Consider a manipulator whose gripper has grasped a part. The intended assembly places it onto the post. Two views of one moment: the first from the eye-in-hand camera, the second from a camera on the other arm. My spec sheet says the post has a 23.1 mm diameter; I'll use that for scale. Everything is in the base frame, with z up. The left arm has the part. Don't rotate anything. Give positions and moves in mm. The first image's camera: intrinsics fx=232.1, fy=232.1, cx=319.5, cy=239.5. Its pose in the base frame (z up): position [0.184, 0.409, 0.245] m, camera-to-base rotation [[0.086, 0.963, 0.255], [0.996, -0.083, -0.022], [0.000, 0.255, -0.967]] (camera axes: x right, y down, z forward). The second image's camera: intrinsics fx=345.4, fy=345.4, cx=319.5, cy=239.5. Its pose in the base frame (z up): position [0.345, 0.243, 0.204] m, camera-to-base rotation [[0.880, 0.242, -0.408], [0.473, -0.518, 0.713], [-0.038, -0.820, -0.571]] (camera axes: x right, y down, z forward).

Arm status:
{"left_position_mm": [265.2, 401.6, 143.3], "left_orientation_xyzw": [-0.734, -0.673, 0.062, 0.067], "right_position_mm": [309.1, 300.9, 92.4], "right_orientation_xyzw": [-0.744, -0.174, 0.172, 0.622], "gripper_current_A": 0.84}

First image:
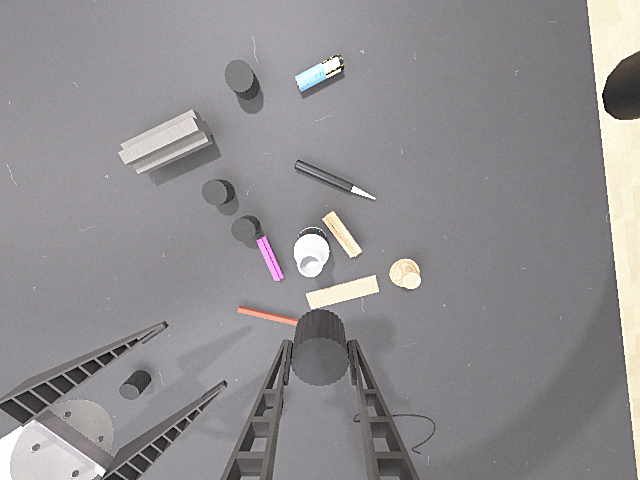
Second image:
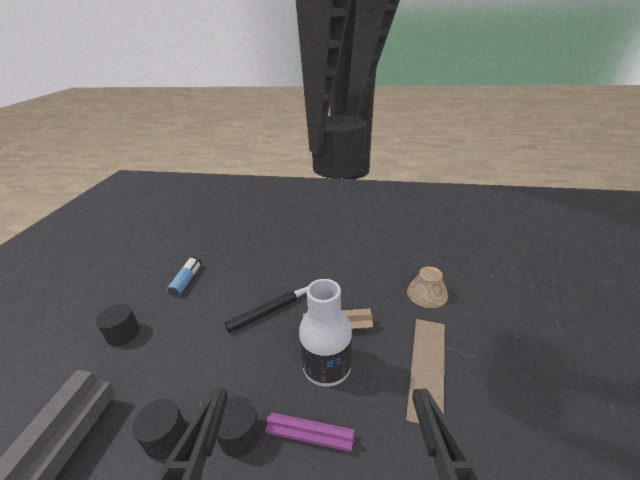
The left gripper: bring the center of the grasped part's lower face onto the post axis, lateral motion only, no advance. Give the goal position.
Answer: [257.3, 393.0, 143.3]
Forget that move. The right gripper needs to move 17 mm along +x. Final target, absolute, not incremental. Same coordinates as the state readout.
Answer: [326.1, 300.9, 92.4]
